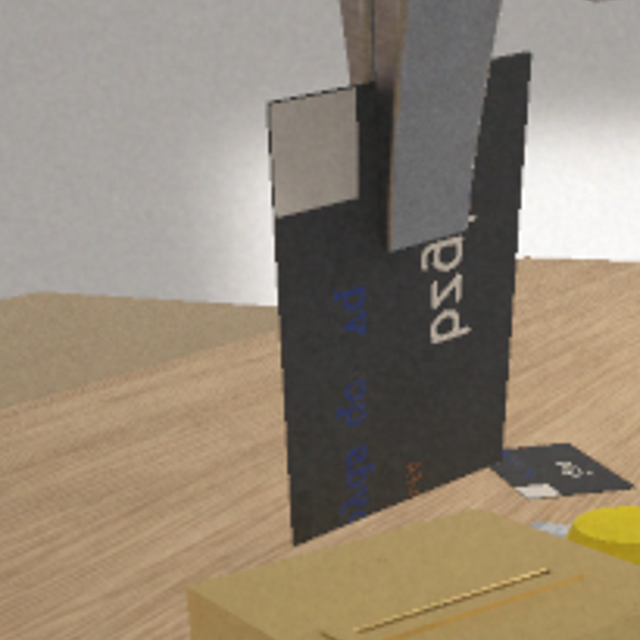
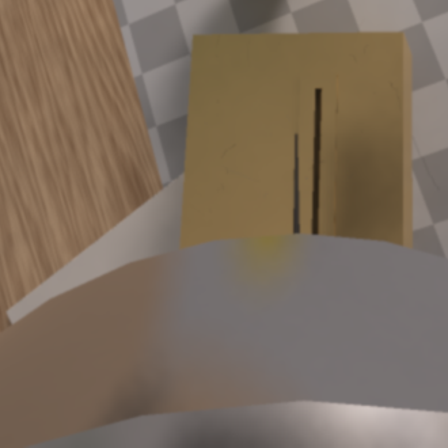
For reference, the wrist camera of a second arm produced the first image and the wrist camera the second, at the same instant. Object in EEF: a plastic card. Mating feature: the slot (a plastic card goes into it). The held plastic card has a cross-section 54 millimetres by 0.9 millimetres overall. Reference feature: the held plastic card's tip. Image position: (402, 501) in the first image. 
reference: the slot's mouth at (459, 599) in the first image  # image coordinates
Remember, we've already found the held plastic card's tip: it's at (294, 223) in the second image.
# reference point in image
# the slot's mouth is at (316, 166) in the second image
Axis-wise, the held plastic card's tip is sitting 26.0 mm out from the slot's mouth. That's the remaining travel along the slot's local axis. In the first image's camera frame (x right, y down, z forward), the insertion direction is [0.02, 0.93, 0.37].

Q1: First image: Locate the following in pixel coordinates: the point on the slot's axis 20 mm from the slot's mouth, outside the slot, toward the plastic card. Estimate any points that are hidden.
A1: (458, 514)

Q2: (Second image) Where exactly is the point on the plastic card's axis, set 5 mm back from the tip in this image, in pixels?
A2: (294, 229)

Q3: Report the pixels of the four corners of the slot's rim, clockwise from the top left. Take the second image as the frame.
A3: (314, 88), (321, 88), (317, 248), (310, 248)

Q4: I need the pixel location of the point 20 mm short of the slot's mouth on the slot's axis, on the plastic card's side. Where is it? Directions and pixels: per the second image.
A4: (302, 171)

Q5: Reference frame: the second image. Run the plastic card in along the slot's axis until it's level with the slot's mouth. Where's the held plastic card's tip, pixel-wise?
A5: (314, 209)

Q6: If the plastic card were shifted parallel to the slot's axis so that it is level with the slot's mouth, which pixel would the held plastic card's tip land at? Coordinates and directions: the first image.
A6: (406, 615)

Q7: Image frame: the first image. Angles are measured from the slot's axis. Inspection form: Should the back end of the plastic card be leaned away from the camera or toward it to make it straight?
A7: The back end should be leaned 17° away from the camera.

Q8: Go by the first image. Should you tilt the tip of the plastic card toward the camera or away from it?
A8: toward

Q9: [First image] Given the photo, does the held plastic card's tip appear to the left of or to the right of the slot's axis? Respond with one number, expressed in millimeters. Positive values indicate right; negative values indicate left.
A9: -12

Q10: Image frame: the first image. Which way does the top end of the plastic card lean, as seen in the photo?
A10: Right

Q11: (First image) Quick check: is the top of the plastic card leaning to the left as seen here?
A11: No.

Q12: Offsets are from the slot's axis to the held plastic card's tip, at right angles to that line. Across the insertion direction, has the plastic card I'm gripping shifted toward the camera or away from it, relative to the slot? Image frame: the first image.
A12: It has shifted toward the camera.

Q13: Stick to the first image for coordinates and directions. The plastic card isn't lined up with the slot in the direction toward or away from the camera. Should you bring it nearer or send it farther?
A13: Farther

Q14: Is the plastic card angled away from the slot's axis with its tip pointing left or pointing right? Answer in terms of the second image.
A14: Left
